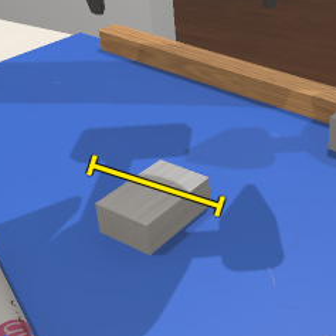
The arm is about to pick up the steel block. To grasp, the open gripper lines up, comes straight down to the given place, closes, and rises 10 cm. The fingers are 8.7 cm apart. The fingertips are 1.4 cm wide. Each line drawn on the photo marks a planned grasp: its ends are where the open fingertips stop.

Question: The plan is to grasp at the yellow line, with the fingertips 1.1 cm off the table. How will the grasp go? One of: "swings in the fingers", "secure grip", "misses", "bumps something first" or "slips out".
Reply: secure grip
